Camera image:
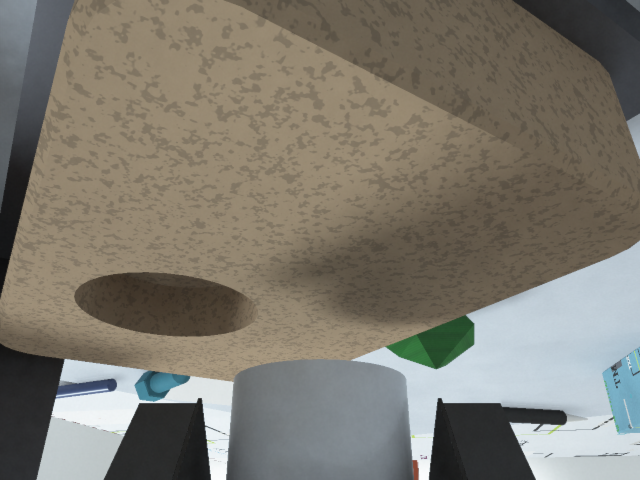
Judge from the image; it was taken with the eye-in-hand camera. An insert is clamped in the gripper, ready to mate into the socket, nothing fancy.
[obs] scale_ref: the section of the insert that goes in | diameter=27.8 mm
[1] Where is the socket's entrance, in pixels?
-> (169, 309)
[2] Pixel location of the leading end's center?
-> (319, 382)
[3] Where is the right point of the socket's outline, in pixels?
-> (257, 313)
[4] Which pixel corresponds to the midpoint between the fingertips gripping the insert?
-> (319, 440)
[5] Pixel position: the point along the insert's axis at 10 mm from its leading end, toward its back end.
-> (319, 448)
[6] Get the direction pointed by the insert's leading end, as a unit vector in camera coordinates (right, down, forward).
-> [0.00, -0.88, 0.47]
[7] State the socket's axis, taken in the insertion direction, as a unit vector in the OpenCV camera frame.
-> [0.00, -0.88, 0.47]
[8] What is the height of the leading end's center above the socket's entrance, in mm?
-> 12 mm
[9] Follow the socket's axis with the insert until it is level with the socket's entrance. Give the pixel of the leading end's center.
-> (319, 313)
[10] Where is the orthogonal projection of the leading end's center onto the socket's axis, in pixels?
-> (159, 379)
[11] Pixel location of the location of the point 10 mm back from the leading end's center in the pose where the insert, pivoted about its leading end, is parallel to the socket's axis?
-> (319, 448)
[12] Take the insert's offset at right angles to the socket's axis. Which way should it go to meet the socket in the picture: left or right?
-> Left
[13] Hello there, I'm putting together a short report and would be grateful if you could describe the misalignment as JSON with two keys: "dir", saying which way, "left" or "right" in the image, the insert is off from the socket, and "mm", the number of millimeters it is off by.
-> {"dir": "right", "mm": 26}
